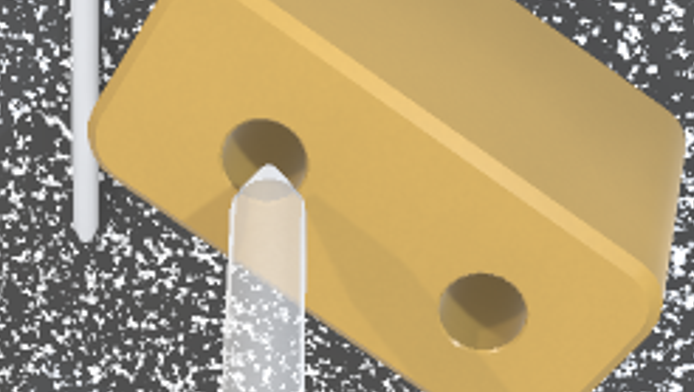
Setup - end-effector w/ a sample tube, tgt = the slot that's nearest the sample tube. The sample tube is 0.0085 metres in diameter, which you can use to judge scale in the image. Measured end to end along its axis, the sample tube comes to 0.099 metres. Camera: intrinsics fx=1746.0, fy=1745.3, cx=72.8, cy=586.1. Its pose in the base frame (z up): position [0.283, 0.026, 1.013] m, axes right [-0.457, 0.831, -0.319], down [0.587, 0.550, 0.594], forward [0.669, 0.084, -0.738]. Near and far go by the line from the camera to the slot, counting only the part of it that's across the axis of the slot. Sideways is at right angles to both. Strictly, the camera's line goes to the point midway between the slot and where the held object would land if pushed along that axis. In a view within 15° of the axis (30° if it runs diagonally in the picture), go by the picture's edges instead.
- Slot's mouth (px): (263,162)
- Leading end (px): (268,172)
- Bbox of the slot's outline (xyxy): [221, 120, 305, 202]
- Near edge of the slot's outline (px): (283,127)
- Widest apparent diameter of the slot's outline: 87 px
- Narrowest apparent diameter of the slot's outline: 79 px
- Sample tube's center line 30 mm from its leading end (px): (264,335)
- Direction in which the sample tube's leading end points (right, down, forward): [0.09, -0.73, 0.68]
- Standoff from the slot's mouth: 4.4 mm
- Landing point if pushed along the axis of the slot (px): (277,157)
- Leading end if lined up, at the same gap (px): (254,177)
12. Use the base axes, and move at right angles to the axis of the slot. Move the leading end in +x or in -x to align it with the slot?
+x
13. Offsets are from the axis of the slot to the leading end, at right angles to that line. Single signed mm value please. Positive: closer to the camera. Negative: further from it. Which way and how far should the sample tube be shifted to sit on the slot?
-1.5
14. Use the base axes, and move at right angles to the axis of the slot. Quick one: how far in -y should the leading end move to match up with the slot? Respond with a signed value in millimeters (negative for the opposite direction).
+1.0
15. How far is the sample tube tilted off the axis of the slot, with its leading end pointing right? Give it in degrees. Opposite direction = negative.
-15
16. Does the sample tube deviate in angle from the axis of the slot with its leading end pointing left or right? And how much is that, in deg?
Left, 15 degrees
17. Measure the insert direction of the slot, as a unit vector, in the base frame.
[0.00, 0.00, -1.00]
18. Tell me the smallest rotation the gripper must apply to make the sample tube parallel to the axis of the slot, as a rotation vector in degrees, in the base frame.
[16, -1, 0]
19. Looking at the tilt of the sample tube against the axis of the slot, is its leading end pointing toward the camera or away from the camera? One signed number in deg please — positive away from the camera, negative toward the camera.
-2
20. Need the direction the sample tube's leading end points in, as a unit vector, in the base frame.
[-0.02, -0.27, -0.96]
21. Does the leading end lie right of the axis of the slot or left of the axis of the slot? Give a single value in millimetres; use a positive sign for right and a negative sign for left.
+1.2
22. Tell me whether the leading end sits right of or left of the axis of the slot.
Right
